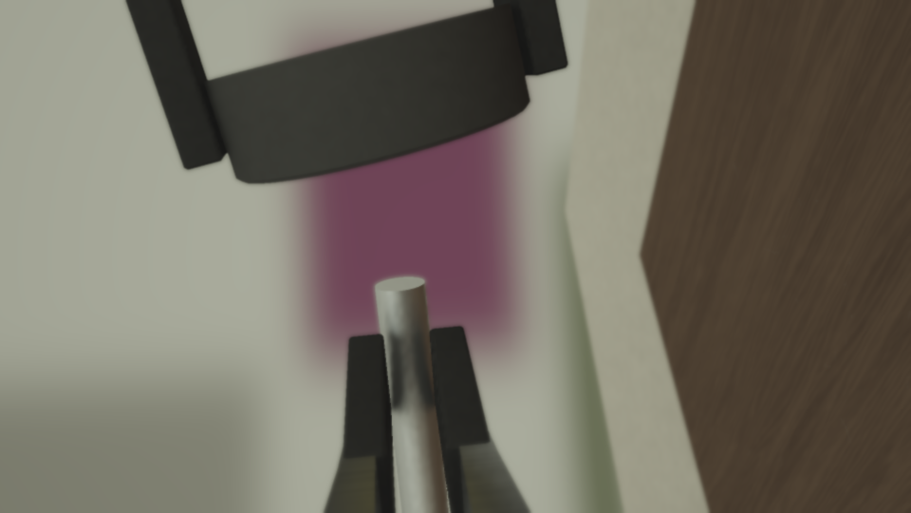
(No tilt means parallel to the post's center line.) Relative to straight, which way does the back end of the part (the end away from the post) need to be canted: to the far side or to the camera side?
Far side

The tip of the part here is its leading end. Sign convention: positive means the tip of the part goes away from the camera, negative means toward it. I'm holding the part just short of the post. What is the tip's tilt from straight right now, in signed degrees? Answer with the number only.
2

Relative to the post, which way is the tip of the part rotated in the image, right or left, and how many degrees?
Right, 9 degrees

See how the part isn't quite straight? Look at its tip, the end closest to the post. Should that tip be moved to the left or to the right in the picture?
Left
